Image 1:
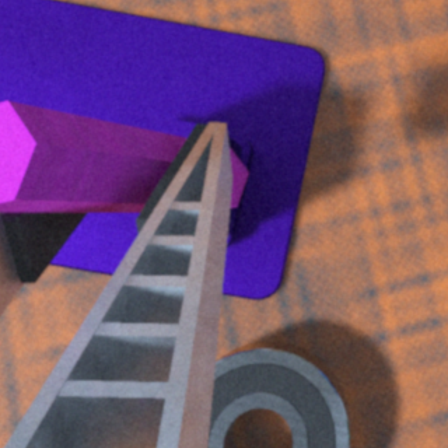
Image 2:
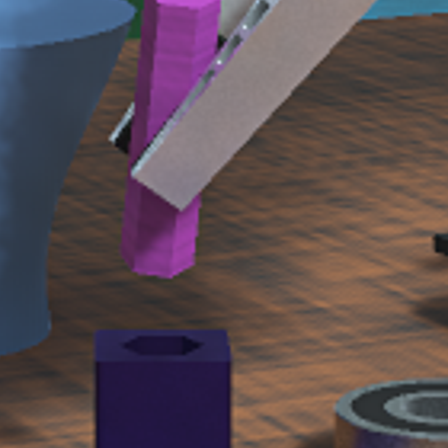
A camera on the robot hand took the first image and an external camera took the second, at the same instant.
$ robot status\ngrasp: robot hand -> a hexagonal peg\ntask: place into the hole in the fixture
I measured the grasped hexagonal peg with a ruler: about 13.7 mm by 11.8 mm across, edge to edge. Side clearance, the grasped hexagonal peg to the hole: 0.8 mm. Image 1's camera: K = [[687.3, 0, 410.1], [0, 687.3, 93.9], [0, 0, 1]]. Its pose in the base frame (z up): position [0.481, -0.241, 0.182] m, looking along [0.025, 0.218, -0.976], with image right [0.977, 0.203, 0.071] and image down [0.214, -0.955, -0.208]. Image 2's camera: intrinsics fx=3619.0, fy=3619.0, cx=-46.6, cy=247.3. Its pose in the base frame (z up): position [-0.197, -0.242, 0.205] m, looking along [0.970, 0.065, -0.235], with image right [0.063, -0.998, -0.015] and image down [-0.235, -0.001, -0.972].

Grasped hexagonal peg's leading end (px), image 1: [216, 179]
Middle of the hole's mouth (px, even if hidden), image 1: [158, 175]
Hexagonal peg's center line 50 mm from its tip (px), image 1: [18, 159]
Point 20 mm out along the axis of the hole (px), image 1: [126, 165]
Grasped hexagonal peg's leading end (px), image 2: [156, 259]
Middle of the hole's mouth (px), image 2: [161, 345]
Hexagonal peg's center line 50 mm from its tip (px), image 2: [181, 16]
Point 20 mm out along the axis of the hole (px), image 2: [161, 237]
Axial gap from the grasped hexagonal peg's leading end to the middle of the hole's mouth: 12 mm
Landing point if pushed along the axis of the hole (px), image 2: [156, 324]
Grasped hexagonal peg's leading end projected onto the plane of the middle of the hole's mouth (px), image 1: [228, 184]

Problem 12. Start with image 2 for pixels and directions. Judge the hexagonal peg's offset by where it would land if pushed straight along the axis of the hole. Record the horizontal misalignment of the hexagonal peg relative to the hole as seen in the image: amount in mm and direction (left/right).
1 mm left

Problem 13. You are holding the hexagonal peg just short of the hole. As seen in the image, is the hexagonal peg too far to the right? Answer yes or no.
No

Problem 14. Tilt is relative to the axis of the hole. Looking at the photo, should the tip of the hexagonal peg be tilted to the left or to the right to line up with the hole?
To the right.

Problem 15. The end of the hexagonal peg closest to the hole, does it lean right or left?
It leans left.

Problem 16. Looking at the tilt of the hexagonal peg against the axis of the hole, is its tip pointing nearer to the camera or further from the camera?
Further

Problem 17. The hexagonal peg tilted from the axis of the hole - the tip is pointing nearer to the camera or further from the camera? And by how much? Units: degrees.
Further, 16°

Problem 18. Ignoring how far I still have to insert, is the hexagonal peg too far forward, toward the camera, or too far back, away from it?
It's too far back.

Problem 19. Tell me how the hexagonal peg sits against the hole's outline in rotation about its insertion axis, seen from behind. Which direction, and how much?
Clockwise, 9 degrees

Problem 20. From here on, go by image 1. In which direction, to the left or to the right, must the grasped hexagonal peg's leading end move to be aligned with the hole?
Left

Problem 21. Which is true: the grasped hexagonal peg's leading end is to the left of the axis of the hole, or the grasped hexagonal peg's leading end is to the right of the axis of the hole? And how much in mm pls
Right, 15 mm
